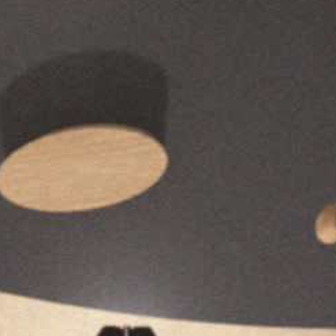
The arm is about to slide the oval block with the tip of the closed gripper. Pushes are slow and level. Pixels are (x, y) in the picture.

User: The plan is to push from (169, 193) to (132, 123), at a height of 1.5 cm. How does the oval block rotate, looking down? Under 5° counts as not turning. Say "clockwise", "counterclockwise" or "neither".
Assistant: counterclockwise
